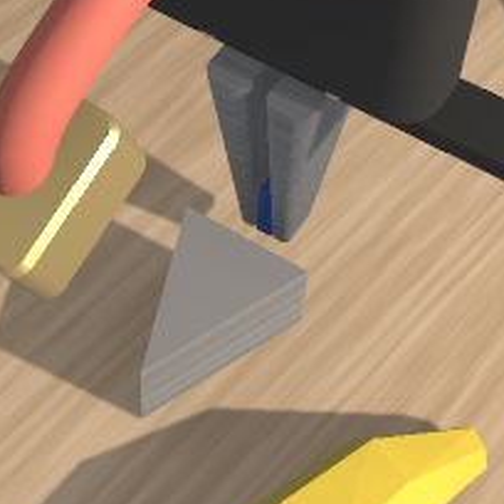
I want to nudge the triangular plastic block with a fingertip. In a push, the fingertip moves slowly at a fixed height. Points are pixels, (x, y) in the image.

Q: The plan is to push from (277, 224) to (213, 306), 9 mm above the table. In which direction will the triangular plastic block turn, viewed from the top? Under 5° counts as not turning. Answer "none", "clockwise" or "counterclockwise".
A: none
